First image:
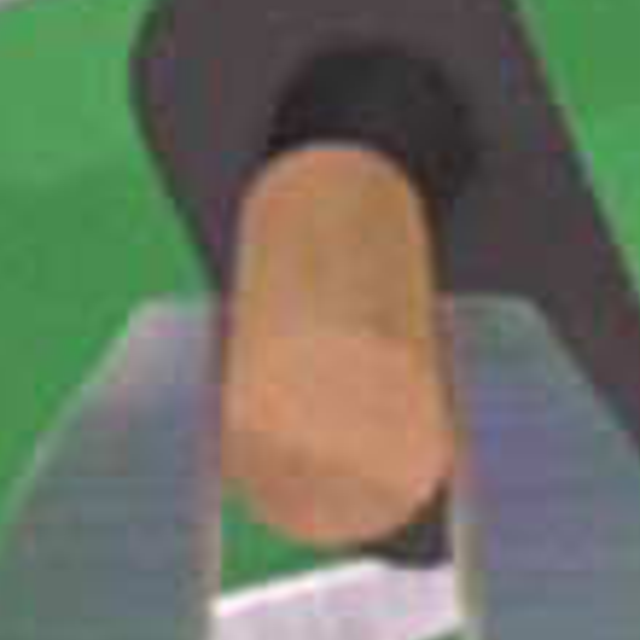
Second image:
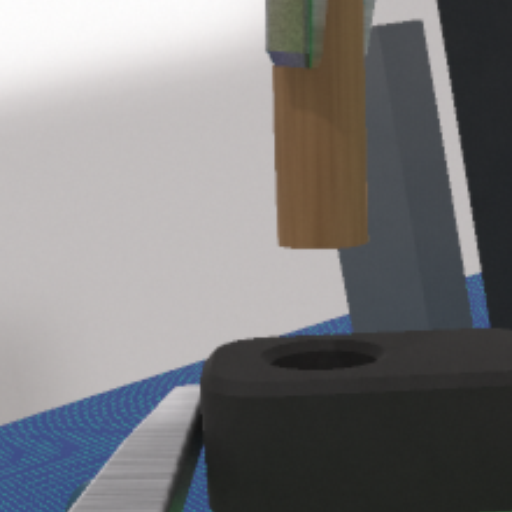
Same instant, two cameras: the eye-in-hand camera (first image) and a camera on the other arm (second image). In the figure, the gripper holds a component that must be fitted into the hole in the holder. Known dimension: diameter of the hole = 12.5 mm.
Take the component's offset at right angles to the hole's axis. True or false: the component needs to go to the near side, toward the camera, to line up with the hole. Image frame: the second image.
False
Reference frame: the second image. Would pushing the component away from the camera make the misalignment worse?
No
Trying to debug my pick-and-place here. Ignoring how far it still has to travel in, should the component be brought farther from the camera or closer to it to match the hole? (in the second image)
Farther
